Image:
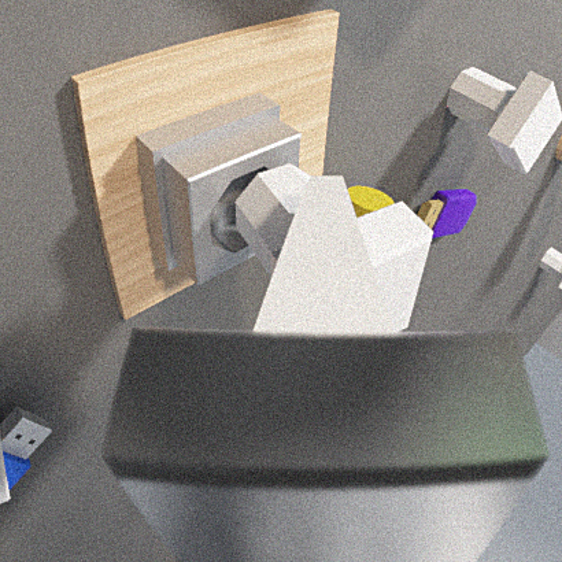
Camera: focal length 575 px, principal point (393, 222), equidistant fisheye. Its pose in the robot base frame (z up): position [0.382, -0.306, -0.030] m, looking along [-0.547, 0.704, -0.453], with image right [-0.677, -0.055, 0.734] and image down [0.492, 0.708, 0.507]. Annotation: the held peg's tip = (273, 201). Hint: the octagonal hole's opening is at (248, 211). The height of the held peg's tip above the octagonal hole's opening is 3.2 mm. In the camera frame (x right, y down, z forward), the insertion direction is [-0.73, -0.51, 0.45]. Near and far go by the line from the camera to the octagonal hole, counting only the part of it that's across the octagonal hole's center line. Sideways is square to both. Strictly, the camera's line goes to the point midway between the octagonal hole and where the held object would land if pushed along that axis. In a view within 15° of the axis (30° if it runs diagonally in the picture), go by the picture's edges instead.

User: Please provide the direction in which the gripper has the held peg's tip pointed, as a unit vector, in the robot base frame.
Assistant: [-0.19, -0.02, -0.98]

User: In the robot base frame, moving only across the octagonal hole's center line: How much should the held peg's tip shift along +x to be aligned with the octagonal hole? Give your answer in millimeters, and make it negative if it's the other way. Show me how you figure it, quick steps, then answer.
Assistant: Move toward the bottom of the picture ≈ 4.9 mm, along [0.87, 0.50, 0.00]
Move to the far side ≈ -0.7 mm, along [-0.50, 0.87, 0.00]
x: 4.9 × 0.87 + -0.7 × -0.5 = 4.6 mm
So: 4.6

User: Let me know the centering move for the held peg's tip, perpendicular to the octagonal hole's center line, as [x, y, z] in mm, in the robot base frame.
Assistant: [4.6, 1.8, 0.0]

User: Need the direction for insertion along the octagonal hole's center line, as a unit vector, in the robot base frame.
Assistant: [0.00, 0.00, -1.00]

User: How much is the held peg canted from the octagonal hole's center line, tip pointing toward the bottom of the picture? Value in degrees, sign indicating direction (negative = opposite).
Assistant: -10

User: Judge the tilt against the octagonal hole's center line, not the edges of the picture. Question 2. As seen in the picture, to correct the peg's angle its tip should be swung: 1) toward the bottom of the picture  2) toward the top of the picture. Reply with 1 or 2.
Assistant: 1

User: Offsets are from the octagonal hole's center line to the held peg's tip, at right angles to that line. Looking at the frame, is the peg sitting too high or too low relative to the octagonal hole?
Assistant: Too high

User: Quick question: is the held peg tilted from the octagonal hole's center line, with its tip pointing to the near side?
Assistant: No

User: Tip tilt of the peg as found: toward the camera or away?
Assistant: As found, the tip is tilted 4° away from the camera.

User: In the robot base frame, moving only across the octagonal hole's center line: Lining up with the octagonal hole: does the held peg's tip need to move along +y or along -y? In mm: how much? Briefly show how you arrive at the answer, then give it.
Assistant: Move toward the bottom of the picture ≈ 4.9 mm, along [0.87, 0.50, 0.00]
Move to the far side ≈ -0.7 mm, along [-0.50, 0.87, 0.00]
y: 4.9 × 0.5 + -0.7 × 0.87 = 1.8 mm
So: +y, 1.8 mm
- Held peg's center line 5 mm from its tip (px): (284, 215)
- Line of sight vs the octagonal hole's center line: 51°
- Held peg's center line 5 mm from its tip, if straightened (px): (288, 213)
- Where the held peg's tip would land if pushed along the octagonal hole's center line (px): (264, 194)
